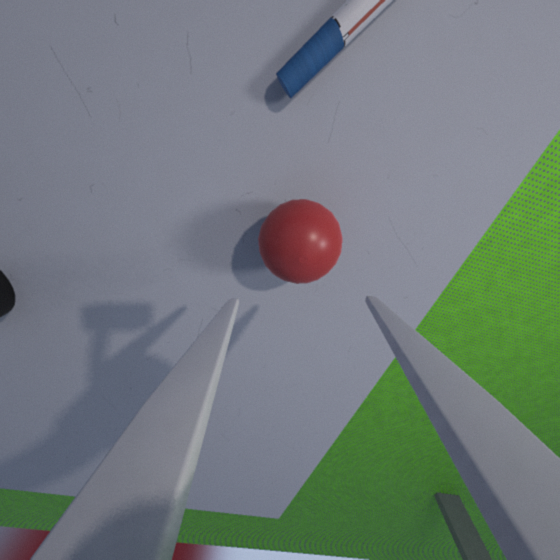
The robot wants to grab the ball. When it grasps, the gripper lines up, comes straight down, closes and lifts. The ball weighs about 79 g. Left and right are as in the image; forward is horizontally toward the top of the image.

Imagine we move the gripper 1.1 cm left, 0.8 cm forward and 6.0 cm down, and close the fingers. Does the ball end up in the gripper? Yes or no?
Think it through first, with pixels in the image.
Open fingertips: (235, 245) and (326, 244)
Their height above the table: 4.1 cm
Way in: a finger hits the ball at (330, 253).
Answer: No
